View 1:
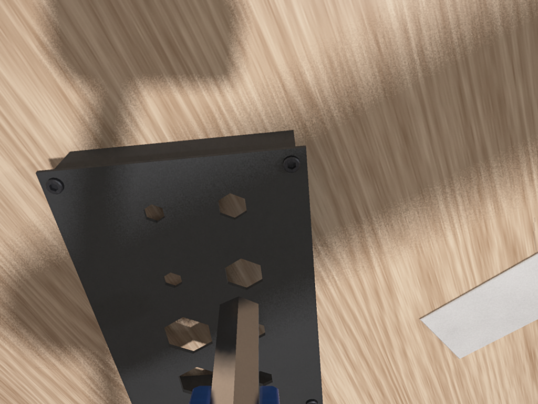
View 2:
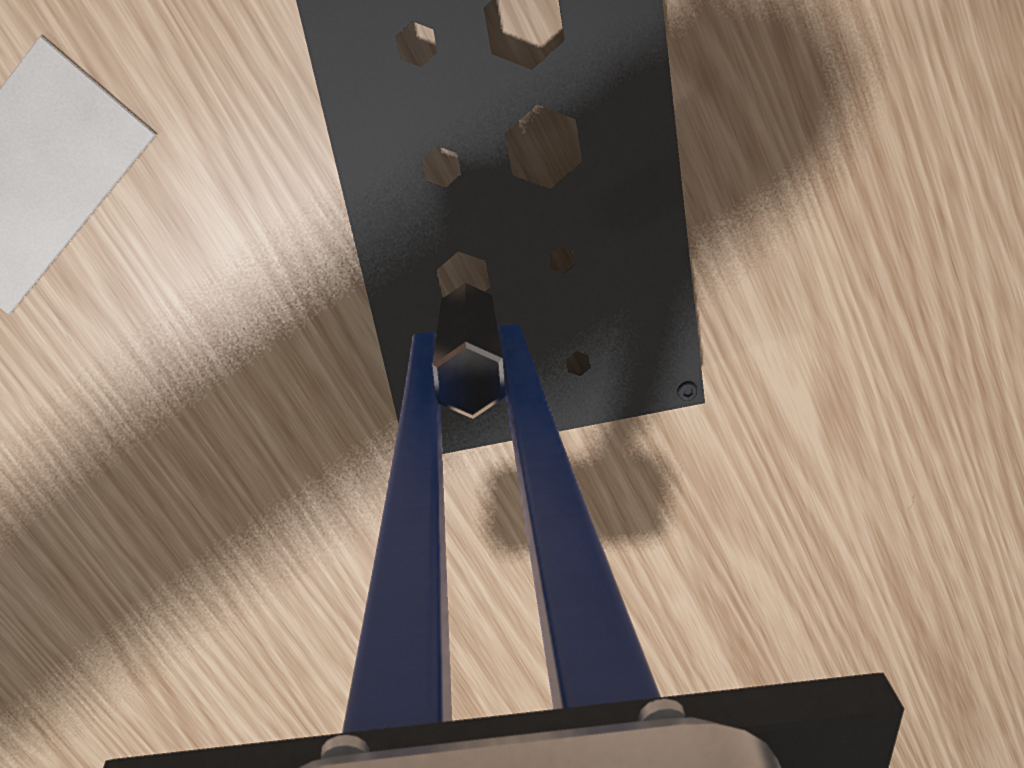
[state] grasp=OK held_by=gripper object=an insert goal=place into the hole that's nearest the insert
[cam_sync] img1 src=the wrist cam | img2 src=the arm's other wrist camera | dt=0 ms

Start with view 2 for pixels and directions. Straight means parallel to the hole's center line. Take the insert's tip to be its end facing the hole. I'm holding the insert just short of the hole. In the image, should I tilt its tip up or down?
Up
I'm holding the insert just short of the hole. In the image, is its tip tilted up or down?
Down
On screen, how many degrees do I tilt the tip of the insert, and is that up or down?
3°, up
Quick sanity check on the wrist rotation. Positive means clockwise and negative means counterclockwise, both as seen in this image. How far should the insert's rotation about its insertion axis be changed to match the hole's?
-6°
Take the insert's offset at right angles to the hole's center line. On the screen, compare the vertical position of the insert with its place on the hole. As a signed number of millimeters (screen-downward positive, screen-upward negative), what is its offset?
+3.4 mm
